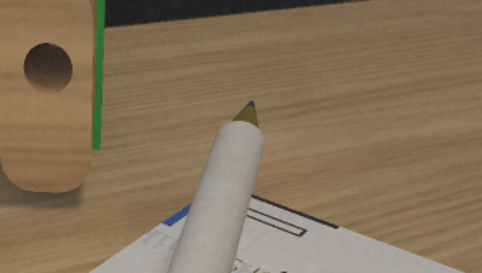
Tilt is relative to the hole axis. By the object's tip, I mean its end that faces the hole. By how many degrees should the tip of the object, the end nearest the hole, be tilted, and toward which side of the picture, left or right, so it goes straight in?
18.1° to the left
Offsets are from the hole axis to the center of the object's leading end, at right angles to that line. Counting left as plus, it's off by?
-54 mm
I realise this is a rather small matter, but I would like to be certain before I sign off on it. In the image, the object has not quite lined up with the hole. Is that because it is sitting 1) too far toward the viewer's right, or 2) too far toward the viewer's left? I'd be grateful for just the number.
1
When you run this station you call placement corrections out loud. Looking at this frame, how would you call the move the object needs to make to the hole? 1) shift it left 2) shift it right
1
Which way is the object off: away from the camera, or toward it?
away
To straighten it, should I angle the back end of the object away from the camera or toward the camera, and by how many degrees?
Toward the camera, 7.0 degrees
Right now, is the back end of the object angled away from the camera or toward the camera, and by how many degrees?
Away from the camera, 7.0 degrees
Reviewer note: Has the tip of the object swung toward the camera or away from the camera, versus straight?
The tip has swung 7.0° toward the camera.
